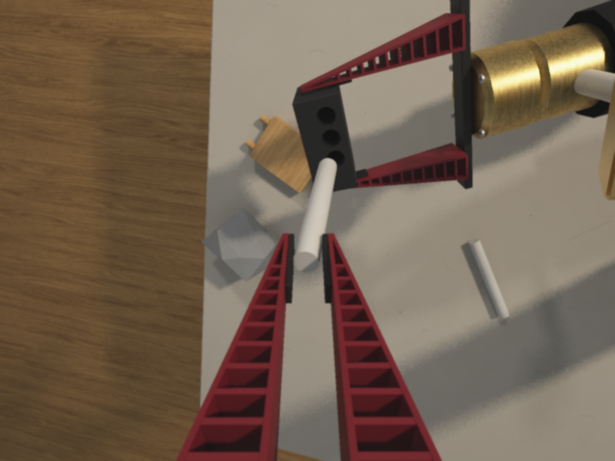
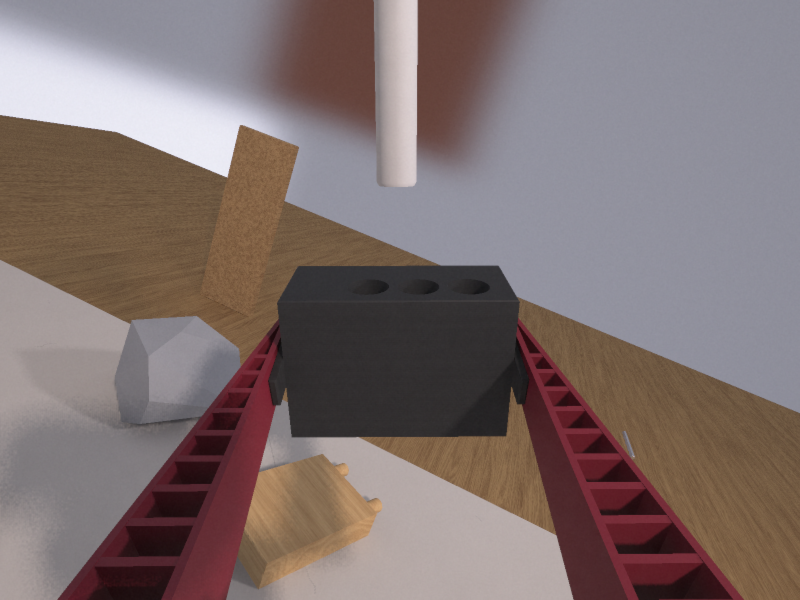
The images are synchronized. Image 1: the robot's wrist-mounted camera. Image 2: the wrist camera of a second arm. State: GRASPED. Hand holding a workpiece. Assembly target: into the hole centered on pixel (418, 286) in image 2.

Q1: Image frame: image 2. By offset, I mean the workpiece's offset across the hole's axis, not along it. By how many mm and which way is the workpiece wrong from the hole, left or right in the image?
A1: 6.0 mm left
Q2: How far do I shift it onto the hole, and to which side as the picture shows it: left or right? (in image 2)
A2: 6.0 mm to the right
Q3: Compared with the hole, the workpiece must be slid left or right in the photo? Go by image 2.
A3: Right
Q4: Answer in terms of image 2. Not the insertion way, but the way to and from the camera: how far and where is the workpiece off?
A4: 2.9 mm too far from the camera
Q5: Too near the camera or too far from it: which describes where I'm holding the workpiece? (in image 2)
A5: Too far from it.
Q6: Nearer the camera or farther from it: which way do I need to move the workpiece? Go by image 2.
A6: Nearer the camera.
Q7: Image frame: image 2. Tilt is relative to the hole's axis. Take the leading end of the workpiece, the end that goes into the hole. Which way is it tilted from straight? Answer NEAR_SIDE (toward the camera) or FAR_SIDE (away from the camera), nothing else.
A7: NEAR_SIDE
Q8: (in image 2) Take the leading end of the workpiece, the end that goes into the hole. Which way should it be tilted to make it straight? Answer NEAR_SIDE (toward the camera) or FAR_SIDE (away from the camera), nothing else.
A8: FAR_SIDE
